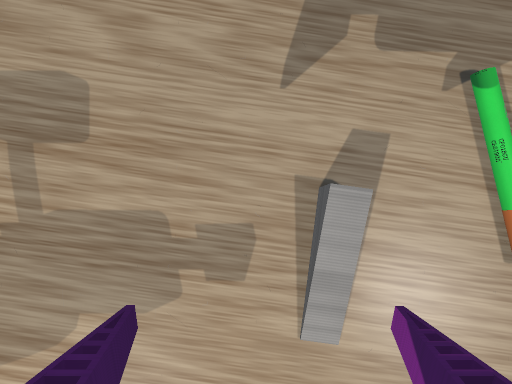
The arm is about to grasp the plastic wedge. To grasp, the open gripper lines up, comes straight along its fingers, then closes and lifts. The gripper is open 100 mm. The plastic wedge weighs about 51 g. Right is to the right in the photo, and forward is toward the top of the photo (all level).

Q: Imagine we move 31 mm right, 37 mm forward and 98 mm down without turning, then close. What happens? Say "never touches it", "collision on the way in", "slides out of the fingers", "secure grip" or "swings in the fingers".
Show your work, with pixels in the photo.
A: Open fingertips: (230, 217) and (376, 218)
Their height above the table: 12 mm
Way in: clear.
The fingers overlap it by 18 mm from their tips.
Width at the pads: 28 mm
Once gripped, the pads press on it head-on.
Weight: about 51 g
Center of mass: (334, 244)
The pads can hold that.
Answer: secure grip
